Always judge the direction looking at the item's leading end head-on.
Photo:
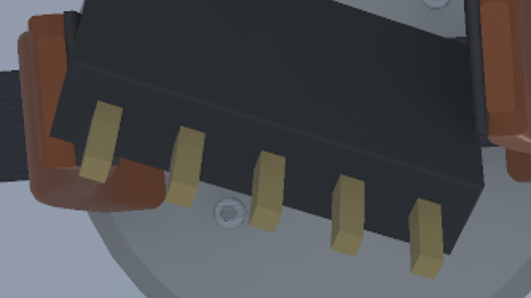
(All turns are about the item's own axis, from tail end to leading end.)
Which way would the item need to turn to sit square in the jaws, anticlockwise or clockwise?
anticlockwise

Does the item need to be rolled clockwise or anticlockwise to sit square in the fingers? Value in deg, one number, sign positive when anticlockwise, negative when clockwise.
+25
